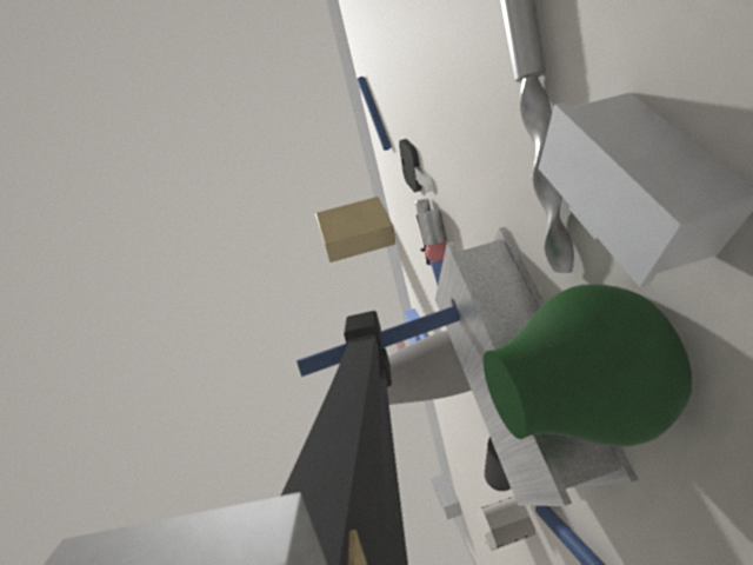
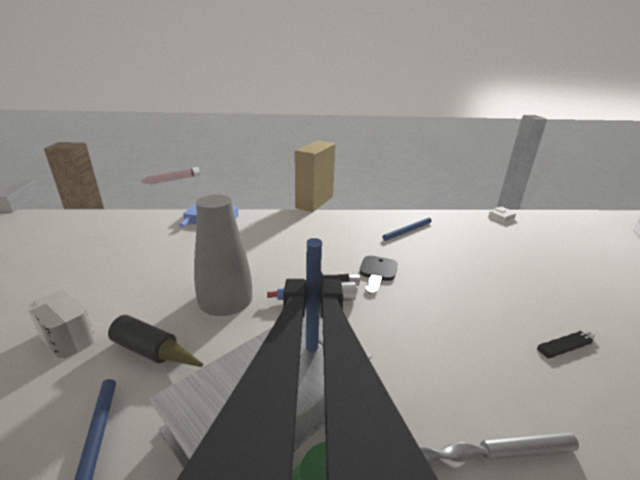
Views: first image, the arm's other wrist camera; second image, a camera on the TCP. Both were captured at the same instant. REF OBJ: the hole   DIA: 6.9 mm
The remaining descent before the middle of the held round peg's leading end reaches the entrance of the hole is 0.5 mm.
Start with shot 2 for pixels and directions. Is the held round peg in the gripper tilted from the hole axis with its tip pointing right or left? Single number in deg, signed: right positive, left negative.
0

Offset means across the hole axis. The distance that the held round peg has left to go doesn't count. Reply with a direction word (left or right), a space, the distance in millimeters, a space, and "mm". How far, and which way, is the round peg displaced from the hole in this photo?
left 2 mm

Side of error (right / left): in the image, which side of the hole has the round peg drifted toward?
Left

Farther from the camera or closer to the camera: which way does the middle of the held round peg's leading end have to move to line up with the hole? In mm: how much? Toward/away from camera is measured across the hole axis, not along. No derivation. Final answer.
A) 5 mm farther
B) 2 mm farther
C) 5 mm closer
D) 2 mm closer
B

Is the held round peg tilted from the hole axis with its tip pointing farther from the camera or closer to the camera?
Farther

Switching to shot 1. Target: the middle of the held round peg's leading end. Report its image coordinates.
(456, 313)

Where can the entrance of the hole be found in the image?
(454, 307)

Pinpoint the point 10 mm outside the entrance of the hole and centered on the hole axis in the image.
(429, 314)

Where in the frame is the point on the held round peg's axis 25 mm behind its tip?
(395, 334)

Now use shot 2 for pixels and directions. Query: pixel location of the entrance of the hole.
(315, 344)

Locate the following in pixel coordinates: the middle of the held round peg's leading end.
(312, 347)

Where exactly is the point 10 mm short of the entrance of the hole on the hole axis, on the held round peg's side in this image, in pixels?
(315, 329)

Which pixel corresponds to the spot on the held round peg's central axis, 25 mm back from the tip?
(312, 310)

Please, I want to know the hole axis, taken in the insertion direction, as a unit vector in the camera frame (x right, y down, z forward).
[-0.03, 0.87, 0.49]

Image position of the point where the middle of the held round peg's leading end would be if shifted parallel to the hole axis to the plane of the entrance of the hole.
(312, 347)

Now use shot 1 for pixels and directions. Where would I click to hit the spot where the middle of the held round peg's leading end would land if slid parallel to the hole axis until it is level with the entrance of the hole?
(457, 313)

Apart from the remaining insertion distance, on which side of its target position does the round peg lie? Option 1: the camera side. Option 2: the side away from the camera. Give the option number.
1

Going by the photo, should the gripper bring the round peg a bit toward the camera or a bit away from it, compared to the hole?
A bit away from the camera, 1 mm.
